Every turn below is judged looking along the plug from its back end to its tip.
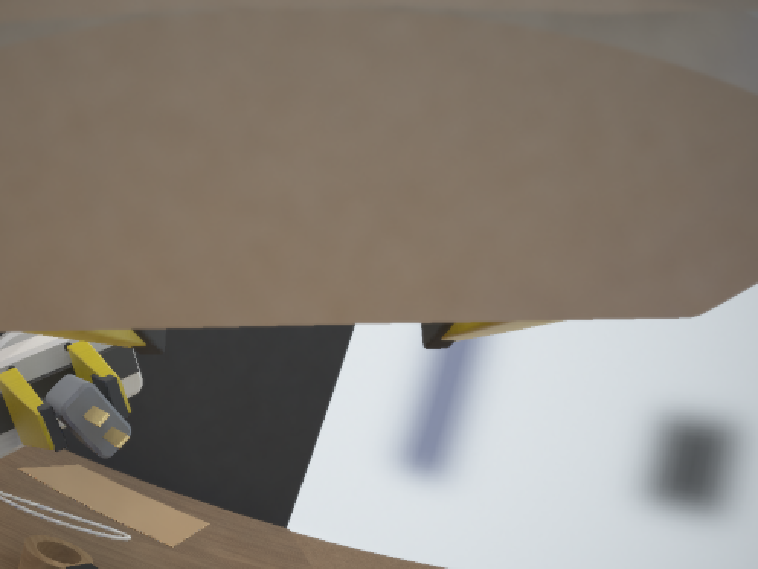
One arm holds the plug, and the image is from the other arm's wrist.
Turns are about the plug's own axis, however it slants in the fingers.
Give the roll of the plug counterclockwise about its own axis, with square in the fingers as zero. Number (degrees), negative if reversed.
-21.4
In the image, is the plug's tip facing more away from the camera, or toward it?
toward
